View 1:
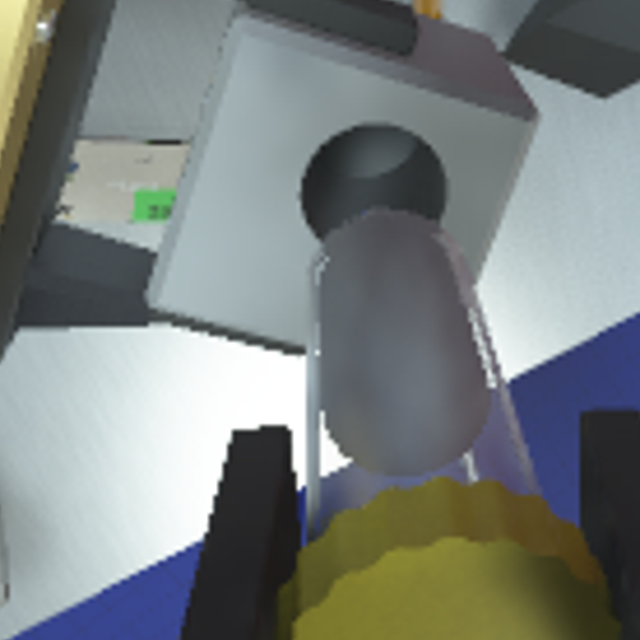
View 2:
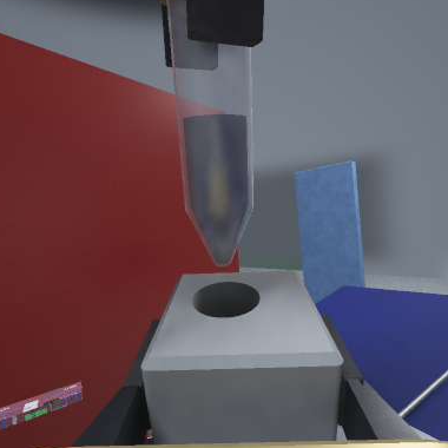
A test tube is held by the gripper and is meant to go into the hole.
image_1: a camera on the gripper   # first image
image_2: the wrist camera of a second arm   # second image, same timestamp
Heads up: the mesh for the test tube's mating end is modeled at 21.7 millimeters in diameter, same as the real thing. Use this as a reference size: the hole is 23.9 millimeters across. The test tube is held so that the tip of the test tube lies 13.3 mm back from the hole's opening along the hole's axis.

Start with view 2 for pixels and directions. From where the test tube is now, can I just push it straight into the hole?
Yes. It's lined up and straight, so guide it straight in.
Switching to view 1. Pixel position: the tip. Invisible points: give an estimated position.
[378, 224]
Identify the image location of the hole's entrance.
[374, 193]
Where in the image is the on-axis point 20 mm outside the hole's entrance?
[383, 248]
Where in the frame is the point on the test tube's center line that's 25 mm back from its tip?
[391, 307]
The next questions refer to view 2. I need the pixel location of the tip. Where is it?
[222, 263]
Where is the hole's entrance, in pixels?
[226, 297]
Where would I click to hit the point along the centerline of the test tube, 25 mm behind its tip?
[218, 189]
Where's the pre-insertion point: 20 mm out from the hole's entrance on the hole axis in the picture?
[223, 244]
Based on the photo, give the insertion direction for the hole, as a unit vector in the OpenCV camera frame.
[0.04, 0.96, 0.27]
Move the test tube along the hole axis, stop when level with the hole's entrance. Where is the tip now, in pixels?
[224, 298]
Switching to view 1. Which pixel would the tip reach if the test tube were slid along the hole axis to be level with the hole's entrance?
[372, 190]
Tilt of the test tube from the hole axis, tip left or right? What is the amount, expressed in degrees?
0.0°
